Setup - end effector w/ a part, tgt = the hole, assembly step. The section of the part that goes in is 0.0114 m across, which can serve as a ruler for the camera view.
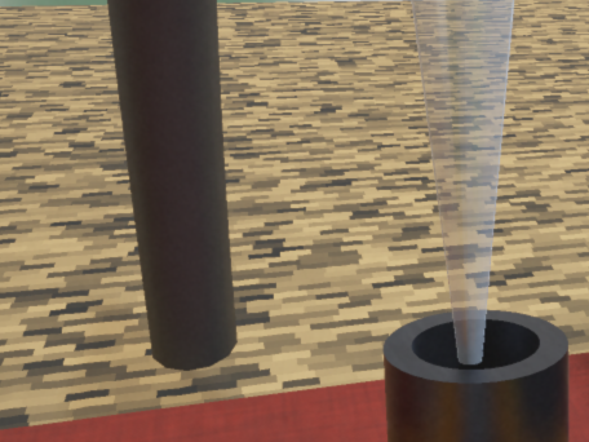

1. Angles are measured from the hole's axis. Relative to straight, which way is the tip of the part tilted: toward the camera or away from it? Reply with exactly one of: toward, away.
toward
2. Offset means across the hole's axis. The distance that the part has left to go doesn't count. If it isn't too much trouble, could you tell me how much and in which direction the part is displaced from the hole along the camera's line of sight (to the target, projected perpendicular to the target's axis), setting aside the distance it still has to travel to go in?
5 mm toward the camera
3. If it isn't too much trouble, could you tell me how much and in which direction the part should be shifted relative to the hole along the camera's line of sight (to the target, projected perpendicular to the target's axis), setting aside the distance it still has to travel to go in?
5 mm away from the camera
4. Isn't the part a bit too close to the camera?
Yes
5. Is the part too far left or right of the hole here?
left
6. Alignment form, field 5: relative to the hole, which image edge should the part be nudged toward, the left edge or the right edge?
Right edge
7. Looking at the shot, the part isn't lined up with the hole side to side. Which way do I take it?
Right
